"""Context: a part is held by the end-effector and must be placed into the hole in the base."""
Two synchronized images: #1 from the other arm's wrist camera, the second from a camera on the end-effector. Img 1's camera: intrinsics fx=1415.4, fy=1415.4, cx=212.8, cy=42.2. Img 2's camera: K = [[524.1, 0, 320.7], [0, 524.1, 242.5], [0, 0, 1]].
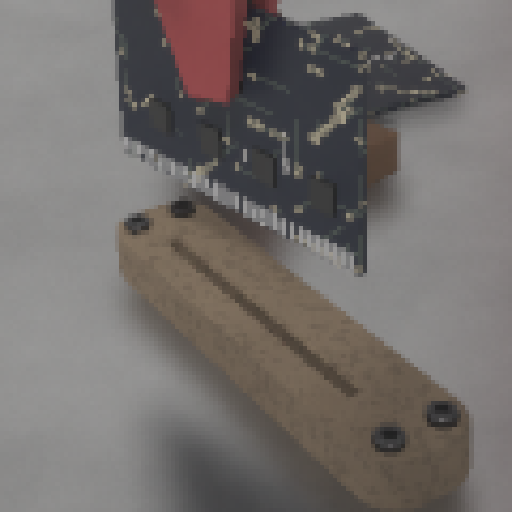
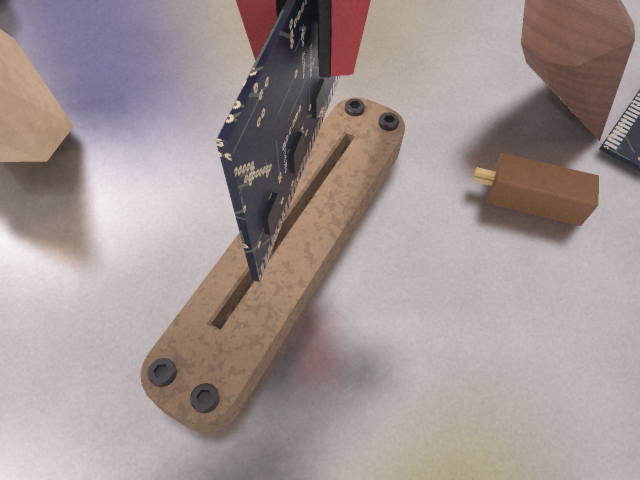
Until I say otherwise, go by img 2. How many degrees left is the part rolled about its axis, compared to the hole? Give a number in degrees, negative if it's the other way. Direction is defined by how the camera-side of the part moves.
-12

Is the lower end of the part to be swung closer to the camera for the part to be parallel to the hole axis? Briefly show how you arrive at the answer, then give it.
Lower end at [306, 154]
30 mm back along its center line: [303, 44]
If it were straight, that would be at [307, 38]
The difference has a component of 6.1 px closer to the camera
At about 3.93 px/mm, that's 6.1 / 3.93 = 1.6 mm
Its top leans asin(1.6 / 30) = 3° that way, so its lower end points farther from the camera
Answer: Yes

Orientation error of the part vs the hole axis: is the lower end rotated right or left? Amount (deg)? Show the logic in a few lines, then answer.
Lower end at [306, 154]
30 mm back along its center line: [303, 44]
If it were straight, that would be at [307, 38]
The difference has a component of 4.4 px left
At about 5.94 px/mm, that's 4.4 / 5.94 = 0.7 mm
Its top leans asin(0.7 / 30) = 1° that way, so its lower end points right
Answer: Right, 1 deg

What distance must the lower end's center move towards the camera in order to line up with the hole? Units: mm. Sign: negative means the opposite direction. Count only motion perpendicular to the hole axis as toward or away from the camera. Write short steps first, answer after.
Img 2: lower end at [306, 154], hole at [291, 218]
Img 1: lower end at [235, 208], hole at [254, 307]
Let g be the gap along the axis, d the offset away from img 2's camera, and s the offset to the right in img 2
s ≈ 3.5 mm
In img 2 it looks 13.8 mm out along the axis: 0.55 g + 0.83 d - 0.02 s = 13.8
In img 1 it looks 18.2 mm out along the axis: 0.84 g + 0.27 d + 0.47 s = 18.2
Solving: g = 18.2 mm, d = 4.6 mm
Answer: 4.6

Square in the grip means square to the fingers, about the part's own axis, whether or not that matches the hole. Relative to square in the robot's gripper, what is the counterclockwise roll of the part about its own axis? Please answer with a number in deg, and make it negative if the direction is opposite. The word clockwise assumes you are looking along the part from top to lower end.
-19
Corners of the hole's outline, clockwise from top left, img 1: [166, 240], [177, 236], [360, 389], [348, 394]
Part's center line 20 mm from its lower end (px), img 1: [231, 111]
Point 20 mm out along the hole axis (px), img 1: [247, 212]
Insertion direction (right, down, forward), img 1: [0.07, 0.93, 0.37]
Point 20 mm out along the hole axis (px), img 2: [289, 165]
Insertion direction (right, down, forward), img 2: [-0.03, 0.51, 0.86]
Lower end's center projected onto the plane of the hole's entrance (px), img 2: [305, 202]
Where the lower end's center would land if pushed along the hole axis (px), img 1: [241, 293]

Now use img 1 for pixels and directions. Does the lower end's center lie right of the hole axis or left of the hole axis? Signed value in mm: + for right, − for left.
-2.2

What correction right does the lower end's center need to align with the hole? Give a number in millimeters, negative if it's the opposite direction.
2.2

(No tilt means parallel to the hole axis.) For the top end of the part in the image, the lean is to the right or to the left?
right

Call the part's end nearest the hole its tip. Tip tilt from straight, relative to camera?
3° away from the camera.

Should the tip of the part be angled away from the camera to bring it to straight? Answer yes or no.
no
